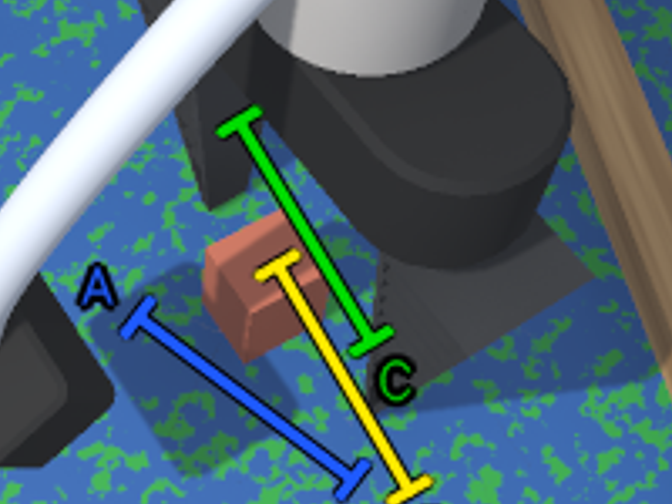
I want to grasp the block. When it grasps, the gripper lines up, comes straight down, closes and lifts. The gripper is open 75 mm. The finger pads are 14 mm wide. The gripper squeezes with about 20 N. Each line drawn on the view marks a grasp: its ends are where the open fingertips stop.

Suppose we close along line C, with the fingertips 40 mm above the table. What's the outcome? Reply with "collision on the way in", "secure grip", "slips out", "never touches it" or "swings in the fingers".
never touches it
